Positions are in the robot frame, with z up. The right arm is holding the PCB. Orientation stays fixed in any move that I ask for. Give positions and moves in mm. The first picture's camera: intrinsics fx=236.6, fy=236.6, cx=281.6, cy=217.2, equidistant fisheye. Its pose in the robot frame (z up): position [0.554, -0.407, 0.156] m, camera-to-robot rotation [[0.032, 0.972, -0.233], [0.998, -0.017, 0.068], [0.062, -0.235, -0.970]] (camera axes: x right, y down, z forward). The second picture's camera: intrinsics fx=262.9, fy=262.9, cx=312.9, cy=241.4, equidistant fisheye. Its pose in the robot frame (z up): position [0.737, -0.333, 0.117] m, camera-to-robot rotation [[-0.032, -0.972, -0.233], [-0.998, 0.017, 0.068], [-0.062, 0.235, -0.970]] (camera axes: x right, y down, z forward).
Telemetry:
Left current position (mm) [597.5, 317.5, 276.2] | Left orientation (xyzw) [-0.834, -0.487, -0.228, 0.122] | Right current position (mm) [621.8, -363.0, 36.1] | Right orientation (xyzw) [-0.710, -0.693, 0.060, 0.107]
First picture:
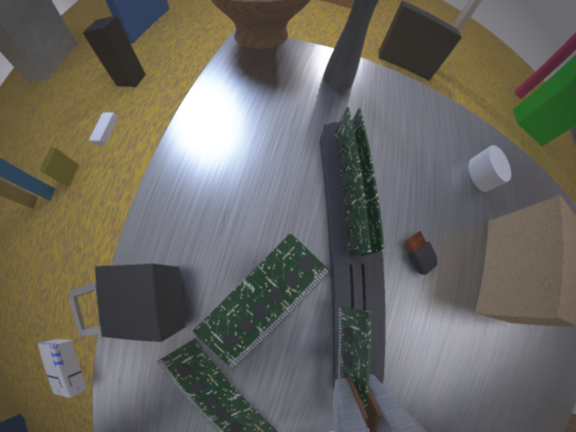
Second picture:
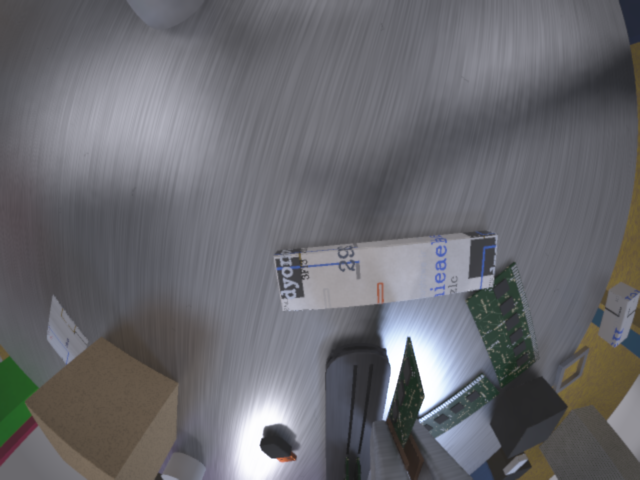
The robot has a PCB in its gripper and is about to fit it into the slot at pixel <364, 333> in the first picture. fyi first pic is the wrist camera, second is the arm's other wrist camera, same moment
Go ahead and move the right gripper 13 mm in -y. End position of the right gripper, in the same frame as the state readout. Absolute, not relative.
[621.8, -376.0, 36.1]
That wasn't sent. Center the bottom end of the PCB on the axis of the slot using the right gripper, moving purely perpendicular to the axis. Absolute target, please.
[596.8, -342.1, 36.1]
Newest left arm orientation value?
[-0.834, -0.487, -0.228, 0.122]
